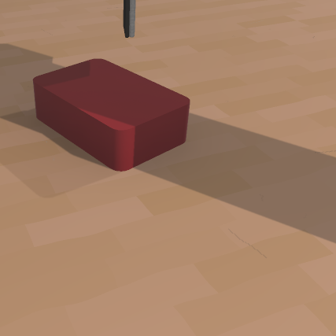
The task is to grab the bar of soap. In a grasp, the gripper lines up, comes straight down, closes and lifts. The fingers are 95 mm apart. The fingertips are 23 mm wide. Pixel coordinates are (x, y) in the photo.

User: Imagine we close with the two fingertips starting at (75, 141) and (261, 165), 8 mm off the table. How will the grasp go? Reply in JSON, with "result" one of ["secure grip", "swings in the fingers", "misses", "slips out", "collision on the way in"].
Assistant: {"result": "collision on the way in"}
